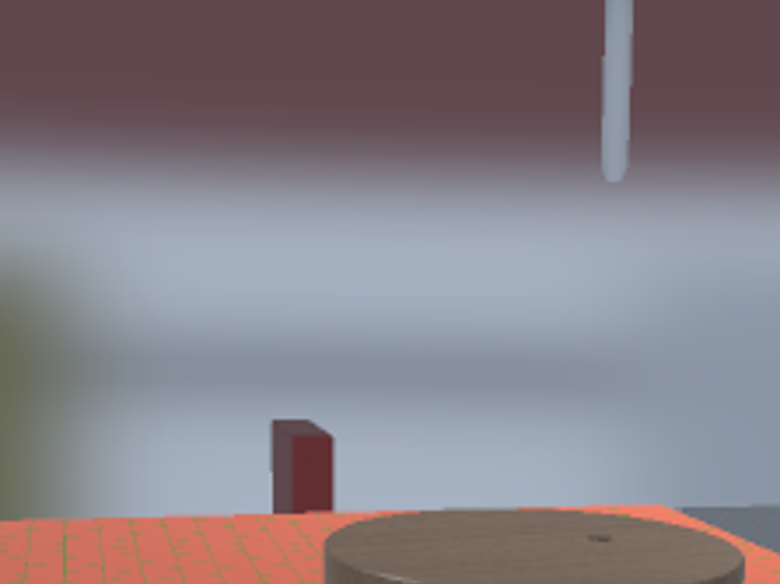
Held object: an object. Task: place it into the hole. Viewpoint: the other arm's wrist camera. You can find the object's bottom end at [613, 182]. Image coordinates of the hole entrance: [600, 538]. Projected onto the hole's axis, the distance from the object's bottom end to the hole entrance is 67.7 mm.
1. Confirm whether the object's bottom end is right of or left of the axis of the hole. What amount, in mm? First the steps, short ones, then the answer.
Tip at [613, 182], hole at [600, 538]
Gap along the axis ≈ 67.7 mm
Pushed straight in, it lands at [597, 535]
Its miss has a component of 3.9 px left
Scale that way ≈ 5.11 px/mm
Offset = 3.9 / 5.11 = 0.8 mm
Answer: left, 0.8 mm

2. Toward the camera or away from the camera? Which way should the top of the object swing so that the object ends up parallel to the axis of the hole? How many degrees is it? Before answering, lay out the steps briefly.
If it were straight, the object would be seen about 93° from end-on
It's seen about 92° from end-on
Its top leans 93 - 92 = 1° toward the camera, so its tip points away from the camera
Answer: away, 1°
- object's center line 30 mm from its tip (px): [619, 13]
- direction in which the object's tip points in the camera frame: [0.00, 0.97, 0.23]
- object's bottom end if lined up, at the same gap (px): [618, 181]
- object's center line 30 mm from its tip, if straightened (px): [621, 13]
